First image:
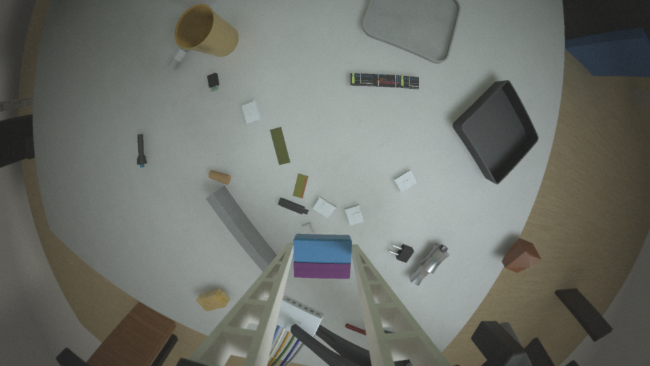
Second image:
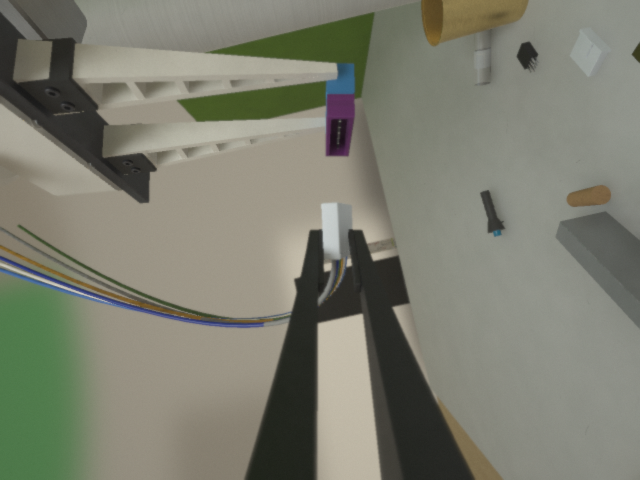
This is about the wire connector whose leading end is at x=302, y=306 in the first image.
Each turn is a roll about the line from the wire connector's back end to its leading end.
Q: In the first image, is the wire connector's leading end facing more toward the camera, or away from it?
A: Toward
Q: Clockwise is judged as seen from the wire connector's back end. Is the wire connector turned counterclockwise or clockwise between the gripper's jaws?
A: Counterclockwise
